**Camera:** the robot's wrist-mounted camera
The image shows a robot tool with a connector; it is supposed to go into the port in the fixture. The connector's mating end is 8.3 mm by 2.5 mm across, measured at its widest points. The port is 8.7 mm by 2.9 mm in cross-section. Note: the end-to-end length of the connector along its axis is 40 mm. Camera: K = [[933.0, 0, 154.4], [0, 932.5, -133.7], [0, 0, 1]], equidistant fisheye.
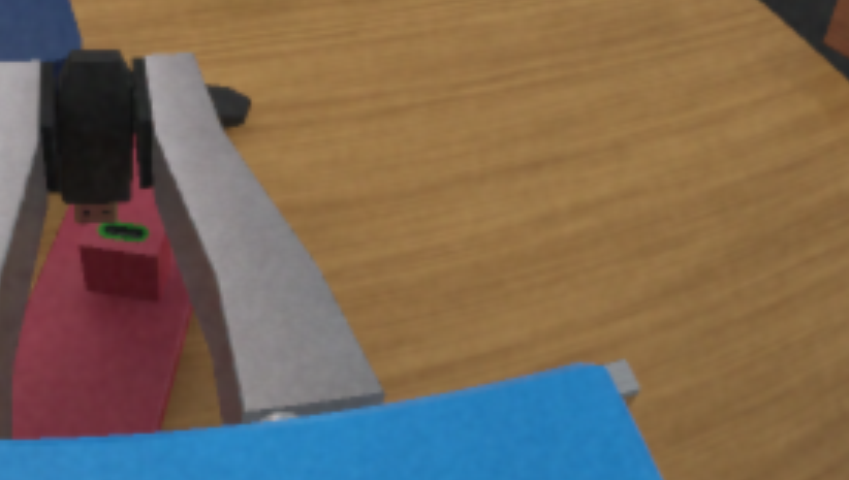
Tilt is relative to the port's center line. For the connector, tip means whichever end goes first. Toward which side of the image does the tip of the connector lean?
Left
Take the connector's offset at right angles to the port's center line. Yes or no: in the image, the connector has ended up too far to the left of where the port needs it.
Yes
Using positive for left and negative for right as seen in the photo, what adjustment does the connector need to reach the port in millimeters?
-5.0 mm
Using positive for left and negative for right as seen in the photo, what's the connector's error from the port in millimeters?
+5.0 mm
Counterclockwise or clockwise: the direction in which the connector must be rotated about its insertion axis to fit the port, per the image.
clockwise
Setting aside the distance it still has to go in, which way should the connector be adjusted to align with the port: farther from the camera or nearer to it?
Farther
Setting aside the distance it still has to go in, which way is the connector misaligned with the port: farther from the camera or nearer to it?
Nearer
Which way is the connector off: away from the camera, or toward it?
toward
